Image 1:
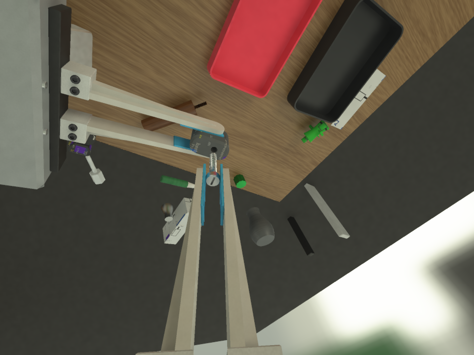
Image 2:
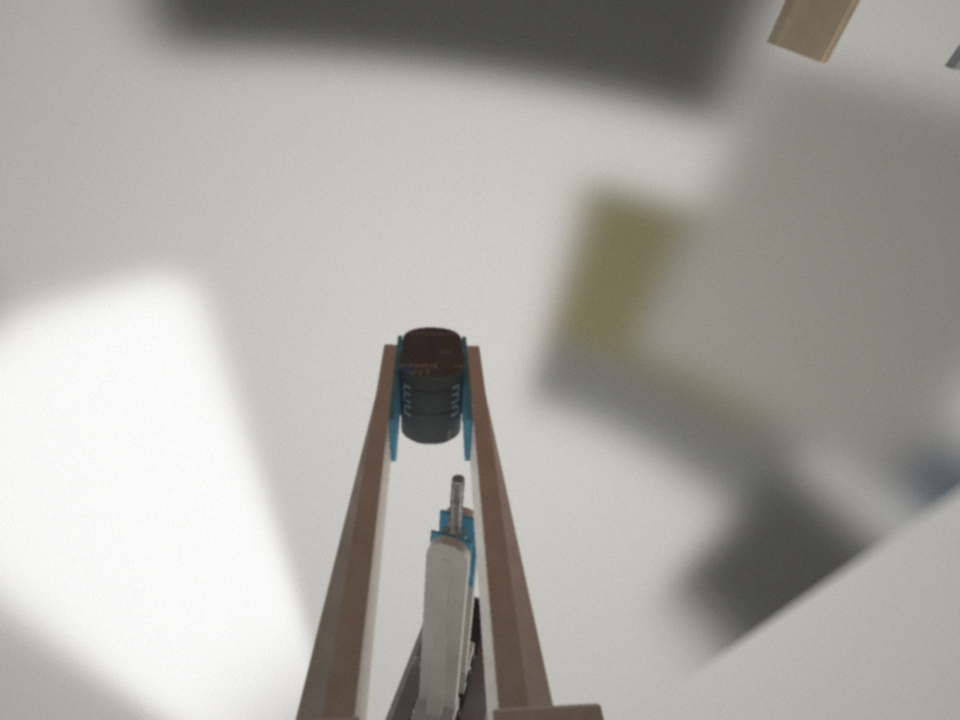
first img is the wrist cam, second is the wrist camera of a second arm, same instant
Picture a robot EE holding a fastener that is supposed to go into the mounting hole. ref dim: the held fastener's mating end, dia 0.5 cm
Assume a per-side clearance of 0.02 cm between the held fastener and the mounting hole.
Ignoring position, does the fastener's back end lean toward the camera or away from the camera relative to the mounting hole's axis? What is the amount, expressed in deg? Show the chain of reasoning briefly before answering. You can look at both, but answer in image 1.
Tip at [213, 155]
30 mm back along its center line: [212, 180]
If it were straight, that would be at [212, 179]
The difference has a component of 1.0 px away from the camera
At about 1.25 px/mm, that's 1.0 / 1.25 = 0.8 mm
Its back end leans asin(0.8 / 30) = 2° that way, so its tip points toward the camera
Answer: 2 deg away

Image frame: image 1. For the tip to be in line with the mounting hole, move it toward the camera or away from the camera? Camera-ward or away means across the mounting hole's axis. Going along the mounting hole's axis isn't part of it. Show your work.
Image 1: tip at [213, 155], mounting hole at [213, 149]
Image 2: tip at [458, 478], mounting hole at [432, 410]
Let g be the gap along the axis, d the offset away from image 1's camera, and s the offset to the right in image 1
s ≈ -0.5 mm
In image 1 it looks 4.1 mm out along the axis: 0.49 g + 0.87 d = 4.1
In image 2 it looks 24.4 mm out along the axis: 0.84 g - 0.17 d - 0.52 s = 24.4
Solving: g = 26.7 mm, d = -10.3 mm
Answer: away

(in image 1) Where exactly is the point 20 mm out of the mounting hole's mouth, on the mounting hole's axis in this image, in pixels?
[213, 162]

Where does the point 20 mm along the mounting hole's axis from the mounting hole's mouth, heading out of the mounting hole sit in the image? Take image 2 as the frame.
[431, 457]

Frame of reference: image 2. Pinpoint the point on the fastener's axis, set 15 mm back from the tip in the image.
[456, 509]

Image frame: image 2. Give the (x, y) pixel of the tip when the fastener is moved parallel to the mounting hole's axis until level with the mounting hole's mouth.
[461, 416]

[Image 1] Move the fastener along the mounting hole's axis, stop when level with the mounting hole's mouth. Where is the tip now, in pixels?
[213, 139]

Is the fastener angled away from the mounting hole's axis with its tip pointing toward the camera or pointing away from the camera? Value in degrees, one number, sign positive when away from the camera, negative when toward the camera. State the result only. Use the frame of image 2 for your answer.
-1

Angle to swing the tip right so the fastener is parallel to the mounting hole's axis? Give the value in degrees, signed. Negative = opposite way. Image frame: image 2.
-1
